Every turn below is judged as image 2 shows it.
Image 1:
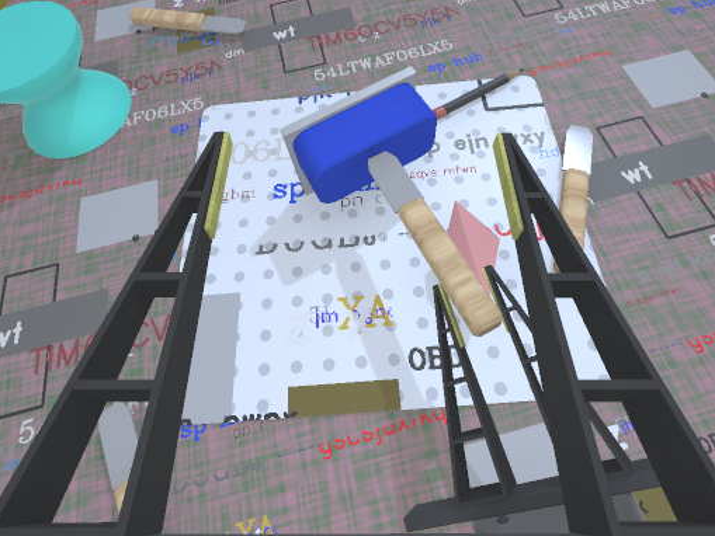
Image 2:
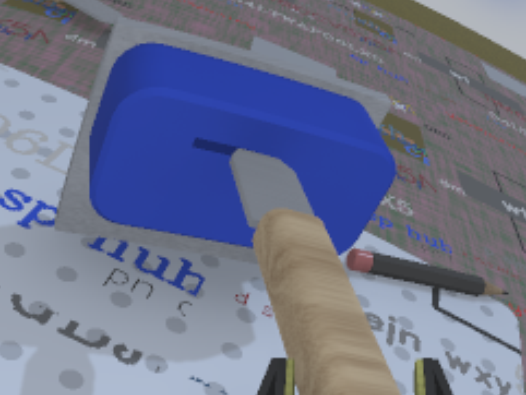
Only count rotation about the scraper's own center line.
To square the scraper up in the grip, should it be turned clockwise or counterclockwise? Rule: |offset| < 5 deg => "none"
counterclockwise
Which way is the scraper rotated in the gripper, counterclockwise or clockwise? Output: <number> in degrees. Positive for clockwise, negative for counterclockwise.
+24.8
